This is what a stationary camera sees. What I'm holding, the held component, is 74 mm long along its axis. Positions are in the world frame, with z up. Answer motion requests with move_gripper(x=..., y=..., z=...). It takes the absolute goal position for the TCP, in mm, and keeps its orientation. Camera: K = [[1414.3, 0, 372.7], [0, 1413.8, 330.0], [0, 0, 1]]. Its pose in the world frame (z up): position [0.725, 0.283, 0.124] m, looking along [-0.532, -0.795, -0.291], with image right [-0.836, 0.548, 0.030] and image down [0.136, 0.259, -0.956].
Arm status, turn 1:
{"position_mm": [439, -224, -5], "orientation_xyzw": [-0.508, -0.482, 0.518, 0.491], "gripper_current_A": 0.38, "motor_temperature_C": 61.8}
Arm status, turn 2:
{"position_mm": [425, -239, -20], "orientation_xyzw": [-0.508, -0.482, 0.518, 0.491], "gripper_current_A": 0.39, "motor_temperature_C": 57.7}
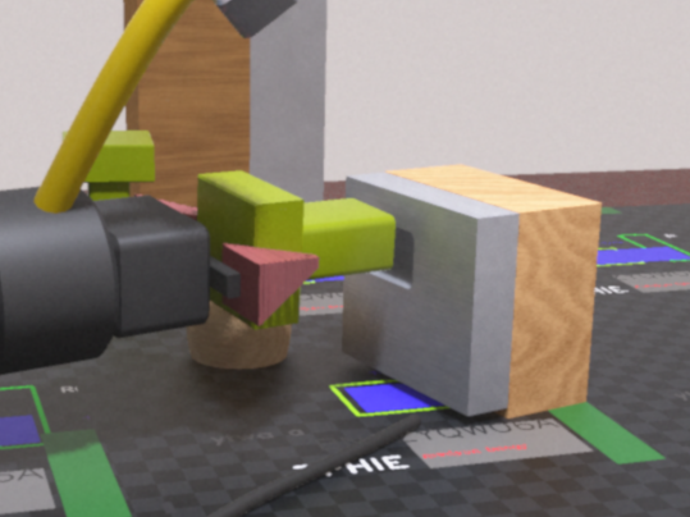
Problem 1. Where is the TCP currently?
[425, -239, -20]

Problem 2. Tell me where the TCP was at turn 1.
[439, -224, -5]
